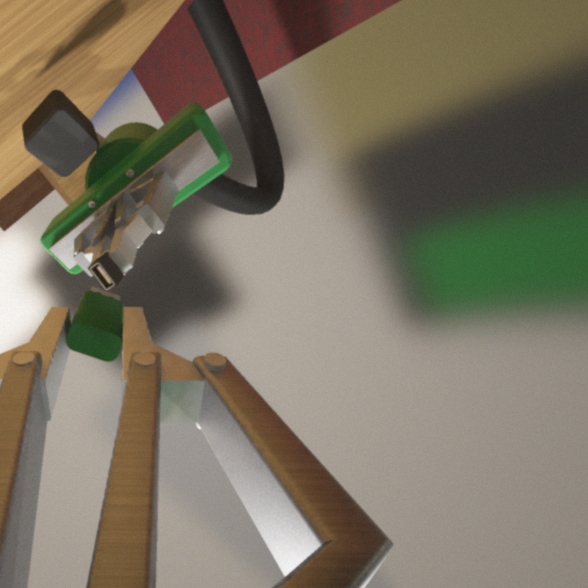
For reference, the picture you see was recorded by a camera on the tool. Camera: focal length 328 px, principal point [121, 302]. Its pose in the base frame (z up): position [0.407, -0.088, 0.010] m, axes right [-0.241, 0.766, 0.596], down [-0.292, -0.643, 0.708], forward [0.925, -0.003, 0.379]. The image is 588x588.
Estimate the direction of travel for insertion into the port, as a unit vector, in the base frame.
[0.87, 0.47, 0.18]
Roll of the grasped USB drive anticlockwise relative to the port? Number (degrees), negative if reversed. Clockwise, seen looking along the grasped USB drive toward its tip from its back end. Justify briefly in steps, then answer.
Across its tip, its midline runs from [89, 290] to [118, 300]
Matched to the port, that would run from [94, 284] to [113, 307]
So it's rolled about 33° anticlockwise
So: 33
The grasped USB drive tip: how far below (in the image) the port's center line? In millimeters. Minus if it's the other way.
-1.6
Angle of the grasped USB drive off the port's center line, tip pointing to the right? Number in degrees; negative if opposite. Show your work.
Tip at [104, 295]
30 mm back along its center line: [97, 327]
If it were straight, that would be at [76, 334]
The difference has a component of 21.1 px to the right
At about 3.03 px/mm, that's 21.1 / 3.03 = 7.0 mm
Its back end leans asin(7.0 / 30) = 13° that way, so its tip points to the left
So: -13
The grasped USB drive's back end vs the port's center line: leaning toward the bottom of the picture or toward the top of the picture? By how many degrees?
6 deg up
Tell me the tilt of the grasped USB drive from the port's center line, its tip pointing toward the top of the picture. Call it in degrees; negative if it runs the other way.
-6
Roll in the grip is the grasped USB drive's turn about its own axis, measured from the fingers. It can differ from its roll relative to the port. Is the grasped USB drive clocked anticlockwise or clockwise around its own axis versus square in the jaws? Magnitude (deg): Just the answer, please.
20 deg clockwise
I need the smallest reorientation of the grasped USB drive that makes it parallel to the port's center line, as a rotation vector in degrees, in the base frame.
[-1, -3, 14]
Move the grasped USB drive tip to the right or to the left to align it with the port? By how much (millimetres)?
8.2 mm left
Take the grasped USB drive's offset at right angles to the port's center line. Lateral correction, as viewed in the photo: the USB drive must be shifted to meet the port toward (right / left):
Left
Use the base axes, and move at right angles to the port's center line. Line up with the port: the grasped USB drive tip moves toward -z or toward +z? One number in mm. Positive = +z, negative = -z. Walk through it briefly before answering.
Move to the right ≈ -8.2 mm, along [-0.48, 0.67, 0.57]
Move toward the bottom of the picture ≈ 1.6 mm, along [0.15, -0.58, 0.80]
z: -8.2 × 0.57 + 1.6 × 0.8 = -3.4 mm
So: -3.4
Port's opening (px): [102, 276]
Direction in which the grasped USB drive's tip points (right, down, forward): [0.02, -0.34, 0.94]
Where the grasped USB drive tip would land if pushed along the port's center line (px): [119, 275]
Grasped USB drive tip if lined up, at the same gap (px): [84, 297]
